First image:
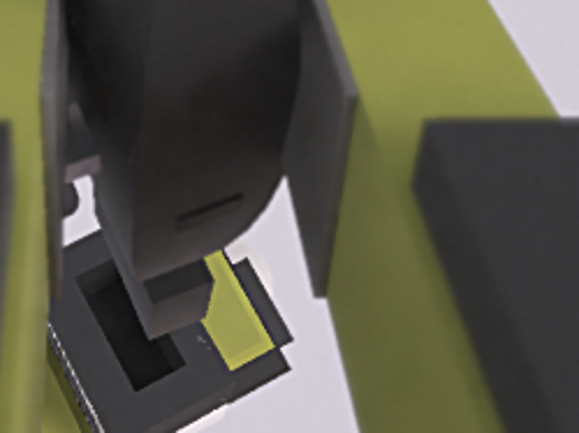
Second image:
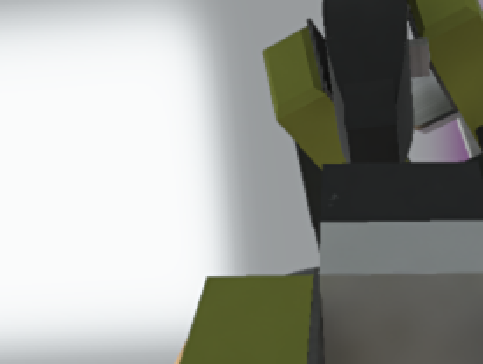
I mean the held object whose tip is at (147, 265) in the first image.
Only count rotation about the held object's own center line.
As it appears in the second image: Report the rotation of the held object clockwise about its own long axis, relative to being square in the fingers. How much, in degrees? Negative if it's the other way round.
22

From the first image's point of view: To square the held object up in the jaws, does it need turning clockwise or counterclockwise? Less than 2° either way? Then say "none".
Clockwise

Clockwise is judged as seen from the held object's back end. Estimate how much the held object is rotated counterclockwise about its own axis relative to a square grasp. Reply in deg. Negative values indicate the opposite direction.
22

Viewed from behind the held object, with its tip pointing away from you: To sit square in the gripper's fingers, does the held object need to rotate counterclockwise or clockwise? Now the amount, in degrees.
Clockwise, 22°
